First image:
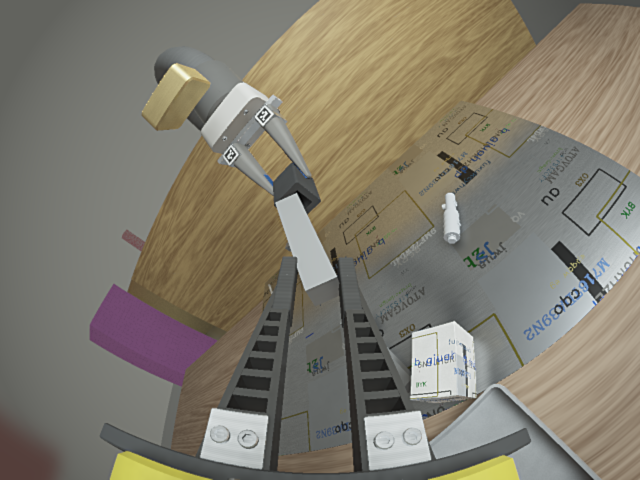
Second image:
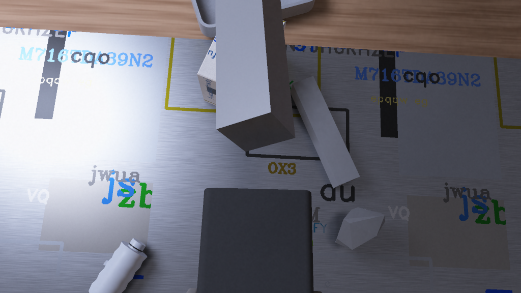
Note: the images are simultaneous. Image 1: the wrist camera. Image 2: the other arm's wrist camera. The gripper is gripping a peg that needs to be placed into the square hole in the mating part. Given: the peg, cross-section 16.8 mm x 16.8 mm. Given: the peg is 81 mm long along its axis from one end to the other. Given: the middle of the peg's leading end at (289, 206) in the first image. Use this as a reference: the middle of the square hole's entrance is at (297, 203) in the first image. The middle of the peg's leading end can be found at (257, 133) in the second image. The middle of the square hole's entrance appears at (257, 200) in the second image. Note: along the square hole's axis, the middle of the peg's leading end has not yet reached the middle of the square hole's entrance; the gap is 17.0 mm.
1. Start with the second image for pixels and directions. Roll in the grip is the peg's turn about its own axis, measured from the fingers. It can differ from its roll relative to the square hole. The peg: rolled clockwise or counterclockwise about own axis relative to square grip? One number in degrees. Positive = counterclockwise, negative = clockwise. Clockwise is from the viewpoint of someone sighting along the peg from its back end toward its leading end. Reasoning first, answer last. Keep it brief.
Across its leading end, its midline runs from (231, 141) to (283, 125)
Square in the fingers, that would run from (237, 144) to (278, 122)
So it's rolled about 18° counterclockwise
Final answer: +18
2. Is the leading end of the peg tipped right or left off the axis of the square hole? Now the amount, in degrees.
4° right
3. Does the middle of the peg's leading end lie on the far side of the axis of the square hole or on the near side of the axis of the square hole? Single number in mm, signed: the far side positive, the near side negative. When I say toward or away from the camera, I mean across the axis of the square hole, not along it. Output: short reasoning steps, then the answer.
The second image: leading end at (257, 133), square hole at (257, 200)
The first image: leading end at (289, 206), square hole at (297, 203)
Let g be the gap along the axis, d the offset away from the second image's camera, and s the offset to the right in the second image
s ≈ -0.7 mm
In the second image it looks 19.0 mm out along the axis: 0.97 g - 0.22 d = 19.0
In the first image it looks 1.2 mm out along the axis: 0.53 g + 0.68 d + 0.51 s = 1.2
Solving: g = 17.1 mm, d = -11.0 mm
Final answer: -11.0
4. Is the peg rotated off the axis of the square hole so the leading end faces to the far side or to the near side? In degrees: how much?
6° to the near side
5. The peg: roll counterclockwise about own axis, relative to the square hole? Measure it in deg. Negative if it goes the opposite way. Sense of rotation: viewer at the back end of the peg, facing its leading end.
-27
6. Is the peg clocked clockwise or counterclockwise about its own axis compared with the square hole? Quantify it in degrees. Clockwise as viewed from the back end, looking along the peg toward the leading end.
27° clockwise
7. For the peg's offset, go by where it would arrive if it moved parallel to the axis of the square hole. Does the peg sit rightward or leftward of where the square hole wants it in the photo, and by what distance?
Leftward, 0.7 mm
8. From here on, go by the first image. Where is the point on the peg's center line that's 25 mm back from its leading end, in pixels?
(298, 226)
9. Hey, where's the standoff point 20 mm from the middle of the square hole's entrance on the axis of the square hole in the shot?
(300, 216)
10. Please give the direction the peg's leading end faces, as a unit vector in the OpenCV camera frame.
[-0.31, -0.63, 0.71]
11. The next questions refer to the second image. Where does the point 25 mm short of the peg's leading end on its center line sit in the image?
(252, 64)
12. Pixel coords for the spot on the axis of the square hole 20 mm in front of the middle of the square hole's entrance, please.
(259, 138)
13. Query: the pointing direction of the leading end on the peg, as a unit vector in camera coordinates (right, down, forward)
[0.06, 0.89, -0.45]
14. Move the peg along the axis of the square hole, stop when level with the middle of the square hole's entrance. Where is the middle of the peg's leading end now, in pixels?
(255, 191)
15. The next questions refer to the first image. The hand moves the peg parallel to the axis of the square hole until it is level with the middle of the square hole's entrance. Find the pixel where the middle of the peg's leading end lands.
(288, 195)
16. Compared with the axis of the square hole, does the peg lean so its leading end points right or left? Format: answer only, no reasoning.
left
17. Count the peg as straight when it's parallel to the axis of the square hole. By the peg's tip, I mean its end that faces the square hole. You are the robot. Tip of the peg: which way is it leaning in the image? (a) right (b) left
b
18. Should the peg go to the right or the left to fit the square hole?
It should go to the right.
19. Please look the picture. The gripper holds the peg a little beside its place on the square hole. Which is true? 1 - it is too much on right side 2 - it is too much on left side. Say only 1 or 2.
2
